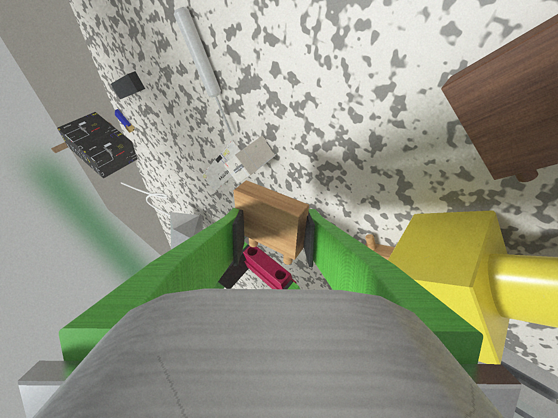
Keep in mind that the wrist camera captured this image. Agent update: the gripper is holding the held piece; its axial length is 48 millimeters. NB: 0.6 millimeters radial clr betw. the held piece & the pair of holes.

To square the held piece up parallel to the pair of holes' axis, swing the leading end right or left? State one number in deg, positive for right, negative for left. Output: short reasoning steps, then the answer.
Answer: Leading end at (270, 252)
30 mm back along its center line: (270, 219)
If it were straight, that would be at (261, 227)
The difference has a component of 10.8 px right
At about 1.69 px/mm, that's 10.8 / 1.69 = 6.4 mm
Its back end leans asin(6.4 / 30) = 12° that way, so its leading end points left
Final answer: 12

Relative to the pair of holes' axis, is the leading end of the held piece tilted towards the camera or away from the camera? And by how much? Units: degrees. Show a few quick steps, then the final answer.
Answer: Leading end at (270, 252)
30 mm back along its center line: (270, 219)
If it were straight, that would be at (261, 227)
The difference has a component of 5.7 px away from the camera
At about 1.36 px/mm, that's 5.7 / 1.36 = 4.2 mm
Its back end leans asin(4.2 / 30) = 8° that way, so its leading end points towards the camera
Final answer: 8° towards

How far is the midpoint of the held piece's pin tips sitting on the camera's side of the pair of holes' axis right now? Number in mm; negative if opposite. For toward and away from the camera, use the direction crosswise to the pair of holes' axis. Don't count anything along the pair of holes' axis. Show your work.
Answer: Leading end at (270, 252), pair of holes at (265, 262)
Gap along the axis ≈ 5.2 mm
Pushed straight in, it lands at (271, 256)
Its miss has a component of 3.6 px away from the camera
Scale that way ≈ 1.3 px/mm
Offset = 3.6 / 1.3 = 2.8 mm
Final answer: -2.8

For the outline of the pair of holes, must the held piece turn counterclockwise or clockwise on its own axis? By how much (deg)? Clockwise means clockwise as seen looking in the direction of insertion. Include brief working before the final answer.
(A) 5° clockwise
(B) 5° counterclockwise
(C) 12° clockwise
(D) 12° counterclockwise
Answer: Across its leading end, its midline runs from (250, 242) to (291, 263)
Matched to the pair of holes, that would run from (253, 239) to (288, 266)
So it's rolled about 12° counterclockwise
Final answer: C

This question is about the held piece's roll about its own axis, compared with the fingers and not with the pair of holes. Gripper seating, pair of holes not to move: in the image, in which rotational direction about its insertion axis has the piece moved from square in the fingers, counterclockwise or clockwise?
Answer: Clockwise

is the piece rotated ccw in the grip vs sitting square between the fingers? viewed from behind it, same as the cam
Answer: no

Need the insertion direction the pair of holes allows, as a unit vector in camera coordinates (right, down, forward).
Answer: [0.14, 0.61, 0.78]

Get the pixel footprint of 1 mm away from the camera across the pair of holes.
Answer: 1.3

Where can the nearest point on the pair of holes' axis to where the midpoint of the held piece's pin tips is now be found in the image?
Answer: (264, 258)
